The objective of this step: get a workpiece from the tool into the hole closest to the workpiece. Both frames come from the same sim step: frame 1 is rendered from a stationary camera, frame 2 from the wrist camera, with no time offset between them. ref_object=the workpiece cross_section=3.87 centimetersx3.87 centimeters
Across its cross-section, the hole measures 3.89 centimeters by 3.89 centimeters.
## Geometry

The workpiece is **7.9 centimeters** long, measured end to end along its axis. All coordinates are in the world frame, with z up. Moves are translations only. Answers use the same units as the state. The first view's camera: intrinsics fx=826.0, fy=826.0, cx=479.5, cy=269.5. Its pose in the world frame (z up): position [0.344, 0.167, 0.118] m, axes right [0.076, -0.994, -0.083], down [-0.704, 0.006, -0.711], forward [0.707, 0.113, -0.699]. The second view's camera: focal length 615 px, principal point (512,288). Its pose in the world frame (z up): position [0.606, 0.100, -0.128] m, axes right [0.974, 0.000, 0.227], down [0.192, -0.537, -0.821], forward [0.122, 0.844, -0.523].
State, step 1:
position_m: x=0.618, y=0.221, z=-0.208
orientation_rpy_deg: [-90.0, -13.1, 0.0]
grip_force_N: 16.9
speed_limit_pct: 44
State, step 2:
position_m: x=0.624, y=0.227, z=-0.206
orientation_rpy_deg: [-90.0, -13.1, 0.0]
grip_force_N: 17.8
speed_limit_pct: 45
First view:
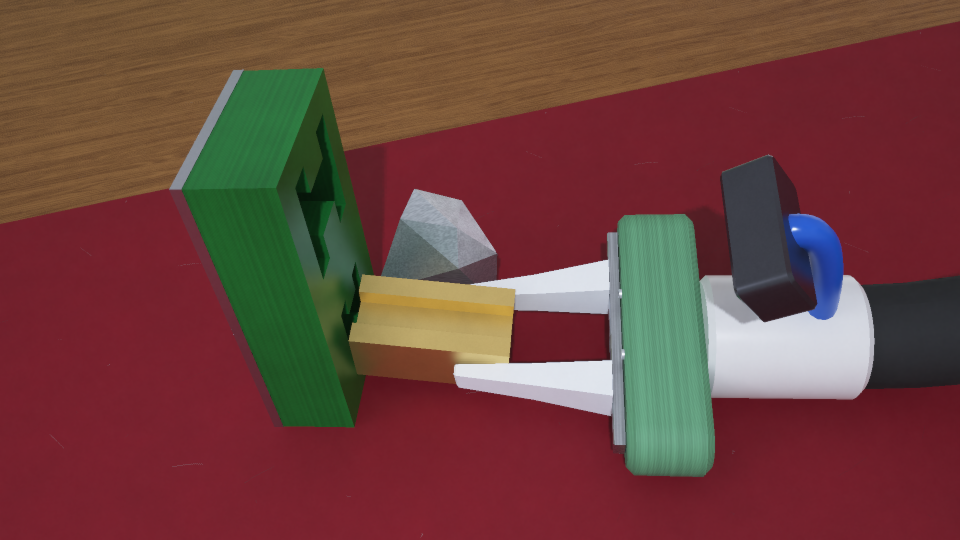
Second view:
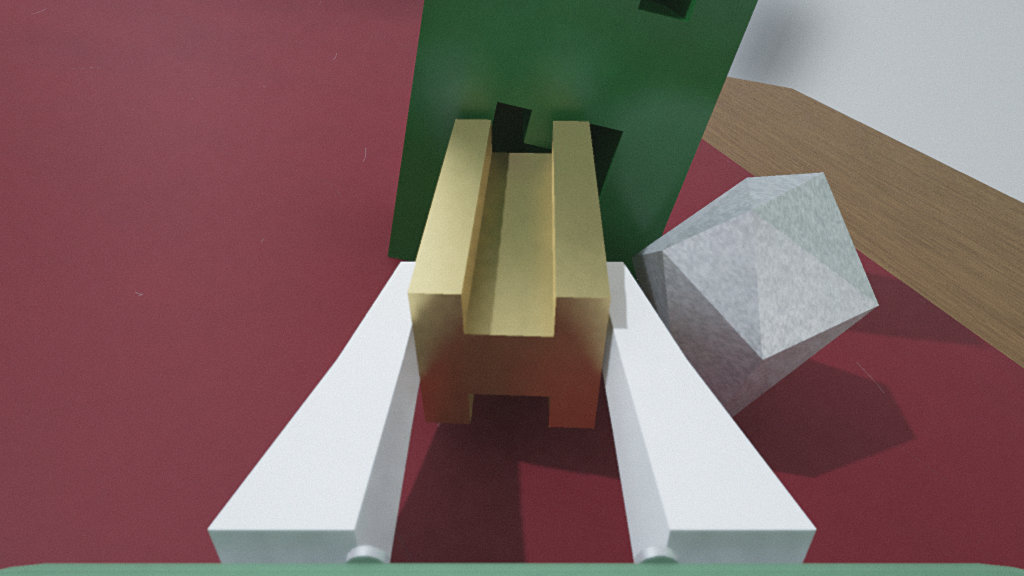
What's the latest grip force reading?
17.8 N
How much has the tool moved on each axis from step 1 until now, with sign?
x=0.006, y=0.006, z=0.002
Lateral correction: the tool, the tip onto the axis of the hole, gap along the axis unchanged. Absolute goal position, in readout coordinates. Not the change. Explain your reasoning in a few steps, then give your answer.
Now at x=0.624, y=0.227, z=-0.206
Move by x=0.007, y=0.000, z=0.001
x: 0.624 + 0.007 = 0.631
y: 0.227 + 0.000 = 0.227
z: -0.206 + 0.001 = -0.205
Answer: x=0.631, y=0.227, z=-0.205
